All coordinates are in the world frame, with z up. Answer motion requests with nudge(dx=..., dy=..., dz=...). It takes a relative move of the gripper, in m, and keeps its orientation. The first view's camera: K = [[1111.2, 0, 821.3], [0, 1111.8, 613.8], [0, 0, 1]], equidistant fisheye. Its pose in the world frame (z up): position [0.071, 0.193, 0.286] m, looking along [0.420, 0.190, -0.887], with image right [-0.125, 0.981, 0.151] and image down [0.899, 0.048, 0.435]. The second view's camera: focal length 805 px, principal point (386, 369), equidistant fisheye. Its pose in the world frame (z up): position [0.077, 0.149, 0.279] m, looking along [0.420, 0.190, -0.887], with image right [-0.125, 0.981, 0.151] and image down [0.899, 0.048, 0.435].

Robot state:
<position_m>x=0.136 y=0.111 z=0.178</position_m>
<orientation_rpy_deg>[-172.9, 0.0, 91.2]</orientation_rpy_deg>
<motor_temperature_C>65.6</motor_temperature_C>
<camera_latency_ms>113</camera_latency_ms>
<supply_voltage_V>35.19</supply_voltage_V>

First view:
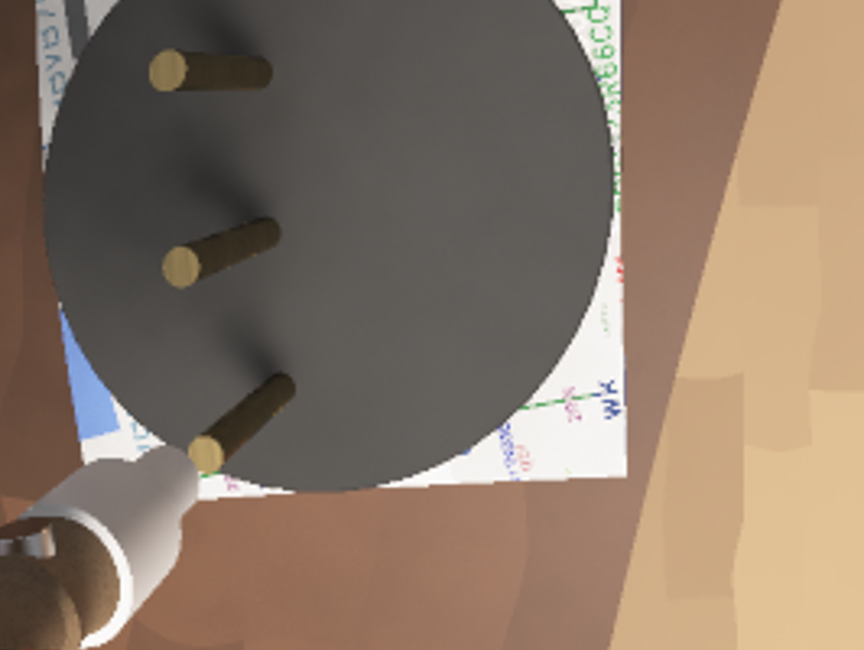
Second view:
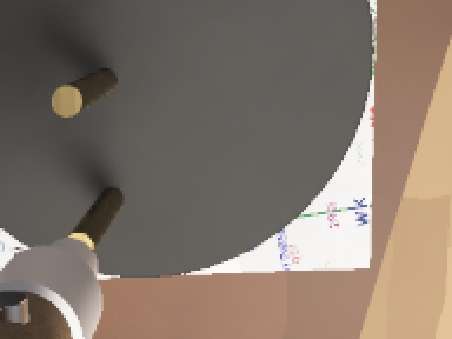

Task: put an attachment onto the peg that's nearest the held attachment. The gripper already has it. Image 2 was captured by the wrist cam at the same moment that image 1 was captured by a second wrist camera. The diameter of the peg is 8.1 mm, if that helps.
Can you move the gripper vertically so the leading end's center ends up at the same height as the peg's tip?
nudge(dx=0.000, dy=0.000, dz=-0.030)

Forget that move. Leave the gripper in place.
nudge(dx=0.000, dy=0.000, dz=0.000)
